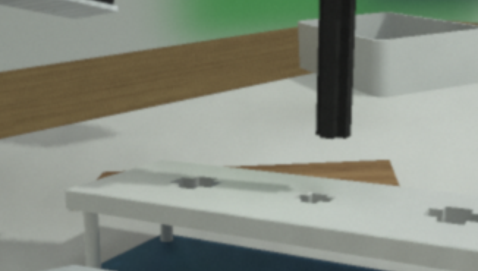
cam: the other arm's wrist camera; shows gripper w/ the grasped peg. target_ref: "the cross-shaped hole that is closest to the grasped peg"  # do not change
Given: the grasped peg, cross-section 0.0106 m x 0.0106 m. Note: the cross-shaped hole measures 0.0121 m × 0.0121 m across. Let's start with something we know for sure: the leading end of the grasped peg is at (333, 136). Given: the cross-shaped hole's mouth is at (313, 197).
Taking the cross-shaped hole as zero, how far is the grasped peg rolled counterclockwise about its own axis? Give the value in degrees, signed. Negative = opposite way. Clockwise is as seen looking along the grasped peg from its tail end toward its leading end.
-3

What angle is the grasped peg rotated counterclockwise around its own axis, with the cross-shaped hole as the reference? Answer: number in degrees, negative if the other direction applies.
-3

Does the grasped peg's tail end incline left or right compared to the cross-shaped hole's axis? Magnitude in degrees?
right, 1°

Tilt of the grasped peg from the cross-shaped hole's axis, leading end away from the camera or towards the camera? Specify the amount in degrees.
away, 1°

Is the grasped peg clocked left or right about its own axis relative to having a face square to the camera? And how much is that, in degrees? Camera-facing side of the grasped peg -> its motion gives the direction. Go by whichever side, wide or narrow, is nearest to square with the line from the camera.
left, 24°
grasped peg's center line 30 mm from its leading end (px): (336, 43)
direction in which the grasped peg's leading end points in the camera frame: [-0.02, 0.98, 0.21]
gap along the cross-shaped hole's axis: 19.3 mm
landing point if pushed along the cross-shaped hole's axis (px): (332, 193)
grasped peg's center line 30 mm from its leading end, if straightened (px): (334, 42)
